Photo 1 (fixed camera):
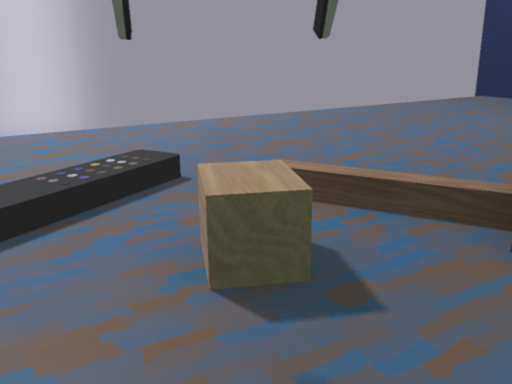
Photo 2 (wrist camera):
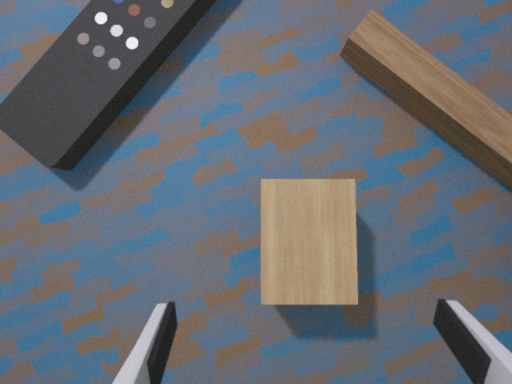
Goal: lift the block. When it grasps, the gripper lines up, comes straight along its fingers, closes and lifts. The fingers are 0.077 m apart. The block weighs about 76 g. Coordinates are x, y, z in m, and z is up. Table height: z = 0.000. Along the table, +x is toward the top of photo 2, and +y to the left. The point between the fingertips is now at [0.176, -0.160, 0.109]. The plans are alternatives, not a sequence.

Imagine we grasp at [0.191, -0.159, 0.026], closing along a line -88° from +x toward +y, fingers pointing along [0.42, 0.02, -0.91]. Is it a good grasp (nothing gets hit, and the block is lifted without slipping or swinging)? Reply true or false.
true

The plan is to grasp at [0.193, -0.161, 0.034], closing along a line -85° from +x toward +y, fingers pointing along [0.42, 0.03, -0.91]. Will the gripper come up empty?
No.

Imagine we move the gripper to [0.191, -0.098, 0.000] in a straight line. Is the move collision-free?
No.

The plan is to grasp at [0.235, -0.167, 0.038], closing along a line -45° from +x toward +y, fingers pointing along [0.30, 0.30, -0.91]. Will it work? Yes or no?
No

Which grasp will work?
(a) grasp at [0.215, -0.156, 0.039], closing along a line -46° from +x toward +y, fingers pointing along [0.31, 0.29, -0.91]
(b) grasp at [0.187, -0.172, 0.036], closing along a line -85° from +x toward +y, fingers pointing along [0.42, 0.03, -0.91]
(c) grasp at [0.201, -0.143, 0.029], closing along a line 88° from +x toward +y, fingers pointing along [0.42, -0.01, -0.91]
(b)

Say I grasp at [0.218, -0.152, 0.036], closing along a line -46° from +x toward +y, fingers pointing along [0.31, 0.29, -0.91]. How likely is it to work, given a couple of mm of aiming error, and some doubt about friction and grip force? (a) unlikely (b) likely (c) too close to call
a

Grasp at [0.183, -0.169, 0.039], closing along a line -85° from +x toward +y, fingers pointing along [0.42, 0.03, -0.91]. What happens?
It's held firmly, and lifts cleanly.

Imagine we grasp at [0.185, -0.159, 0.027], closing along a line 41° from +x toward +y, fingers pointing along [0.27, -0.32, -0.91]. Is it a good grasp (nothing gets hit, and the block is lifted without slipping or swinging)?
No.

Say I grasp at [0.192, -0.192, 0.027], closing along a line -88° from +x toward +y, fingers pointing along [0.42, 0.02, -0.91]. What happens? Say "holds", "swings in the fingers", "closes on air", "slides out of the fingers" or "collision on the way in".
collision on the way in

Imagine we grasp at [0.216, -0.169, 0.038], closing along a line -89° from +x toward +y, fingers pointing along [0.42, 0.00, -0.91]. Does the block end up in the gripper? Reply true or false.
true

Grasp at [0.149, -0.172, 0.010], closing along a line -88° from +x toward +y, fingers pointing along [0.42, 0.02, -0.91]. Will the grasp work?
No.

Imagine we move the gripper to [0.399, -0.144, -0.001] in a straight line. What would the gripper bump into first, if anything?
The remote
